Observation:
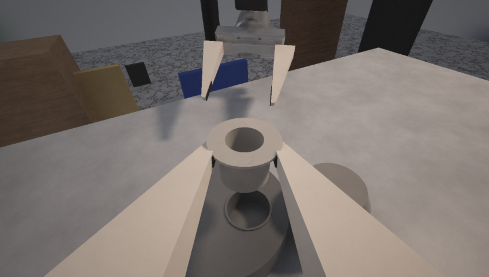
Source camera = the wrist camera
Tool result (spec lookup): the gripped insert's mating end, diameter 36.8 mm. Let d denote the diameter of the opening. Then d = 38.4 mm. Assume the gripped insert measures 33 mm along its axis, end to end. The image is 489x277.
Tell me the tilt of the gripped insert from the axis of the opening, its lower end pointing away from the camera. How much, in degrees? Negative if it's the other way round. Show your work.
If it were straight, the gripped insert would be seen about 40° from end-on
It's seen about 41° from end-on
Its upper end leans 41 - 40 = 1° farther from the camera, so its lower end points closer to the camera
Answer: -1

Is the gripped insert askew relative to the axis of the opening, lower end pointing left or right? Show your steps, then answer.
Lower end at [244, 172]
30 mm back along its center line: [244, 142]
If it were straight, that would be at [242, 143]
The difference has a component of 2.1 px right
At about 1.5 px/mm, that's 2.1 / 1.5 = 1.4 mm
Its upper end leans asin(1.4 / 30) = 3° that way, so its lower end points left
Answer: left

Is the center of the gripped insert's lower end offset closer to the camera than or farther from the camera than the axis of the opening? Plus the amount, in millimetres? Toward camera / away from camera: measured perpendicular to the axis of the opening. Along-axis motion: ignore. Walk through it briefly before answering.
Lower end at [244, 172], opening at [248, 206]
Gap along the axis ≈ 44.3 mm
Pushed straight in, it lands at [246, 205]
Its miss has a component of 1.9 px farther from the camera
Scale that way ≈ 1.0 px/mm
Offset = 1.9 / 1.0 = 1.9 mm
Answer: farther, 1.9 mm

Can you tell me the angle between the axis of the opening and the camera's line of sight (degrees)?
31°
